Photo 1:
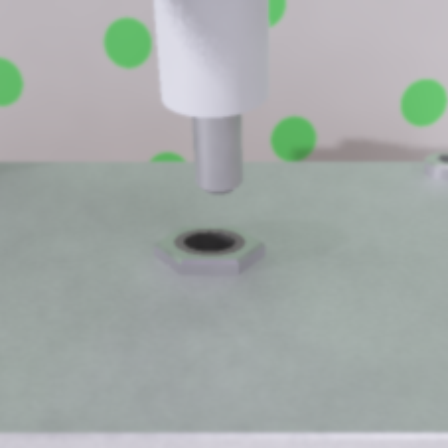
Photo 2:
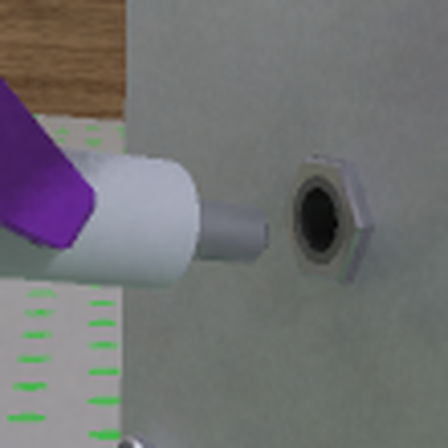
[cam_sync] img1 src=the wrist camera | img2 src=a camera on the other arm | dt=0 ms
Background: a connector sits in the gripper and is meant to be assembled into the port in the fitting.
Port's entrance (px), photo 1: (209, 242)
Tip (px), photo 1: (219, 186)
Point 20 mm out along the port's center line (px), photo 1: (209, 66)
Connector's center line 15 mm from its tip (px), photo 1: (213, 57)
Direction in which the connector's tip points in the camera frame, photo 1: [0.05, 0.73, 0.68]
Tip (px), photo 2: (256, 235)
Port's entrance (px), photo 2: (318, 220)
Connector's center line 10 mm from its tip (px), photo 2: (169, 226)
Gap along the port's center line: 0.0063 m
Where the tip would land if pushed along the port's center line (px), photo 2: (311, 231)
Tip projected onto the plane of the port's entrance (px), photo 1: (219, 238)

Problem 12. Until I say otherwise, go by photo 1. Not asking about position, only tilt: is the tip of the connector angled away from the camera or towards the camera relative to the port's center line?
Away

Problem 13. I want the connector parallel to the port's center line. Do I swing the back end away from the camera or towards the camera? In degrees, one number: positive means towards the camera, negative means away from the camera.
-9

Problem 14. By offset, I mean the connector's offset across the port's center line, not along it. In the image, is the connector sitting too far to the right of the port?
Yes

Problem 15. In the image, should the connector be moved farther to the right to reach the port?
No

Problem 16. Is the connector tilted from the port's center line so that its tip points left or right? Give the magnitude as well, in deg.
3° right

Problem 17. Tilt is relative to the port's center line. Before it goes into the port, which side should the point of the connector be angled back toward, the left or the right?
It should be angled back toward the left.

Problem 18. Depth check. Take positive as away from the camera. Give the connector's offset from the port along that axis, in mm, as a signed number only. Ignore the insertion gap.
+1.2

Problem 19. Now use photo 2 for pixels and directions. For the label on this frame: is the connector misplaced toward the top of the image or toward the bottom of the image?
Bottom
